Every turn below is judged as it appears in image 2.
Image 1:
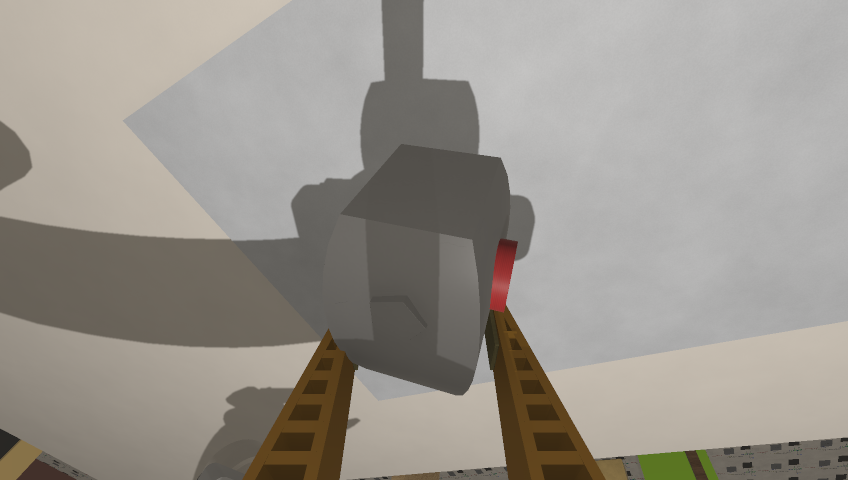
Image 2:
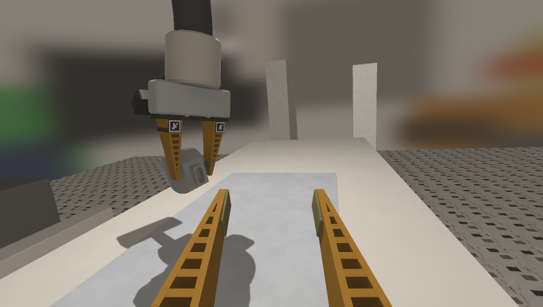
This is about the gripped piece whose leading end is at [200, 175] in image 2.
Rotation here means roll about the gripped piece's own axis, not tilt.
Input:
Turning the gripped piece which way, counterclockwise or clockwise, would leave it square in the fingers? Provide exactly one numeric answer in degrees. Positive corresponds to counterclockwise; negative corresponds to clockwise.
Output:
-18
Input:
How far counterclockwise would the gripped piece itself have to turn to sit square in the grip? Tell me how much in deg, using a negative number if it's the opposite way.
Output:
-18
